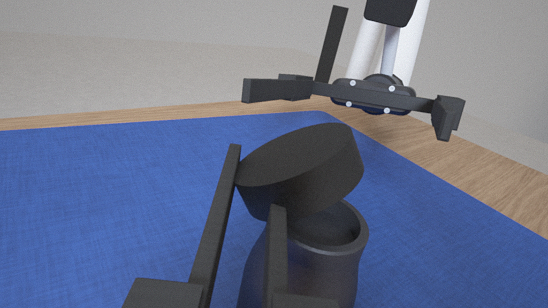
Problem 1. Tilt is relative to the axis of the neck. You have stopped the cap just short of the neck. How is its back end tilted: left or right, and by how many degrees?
Left, 34°

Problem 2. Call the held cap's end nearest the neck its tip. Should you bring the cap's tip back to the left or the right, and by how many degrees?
The left, 34°

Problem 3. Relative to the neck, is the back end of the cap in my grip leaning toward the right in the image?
No

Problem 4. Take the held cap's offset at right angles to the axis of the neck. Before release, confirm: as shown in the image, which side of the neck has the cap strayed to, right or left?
Left

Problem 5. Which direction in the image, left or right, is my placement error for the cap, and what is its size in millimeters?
Left, 10.3 mm
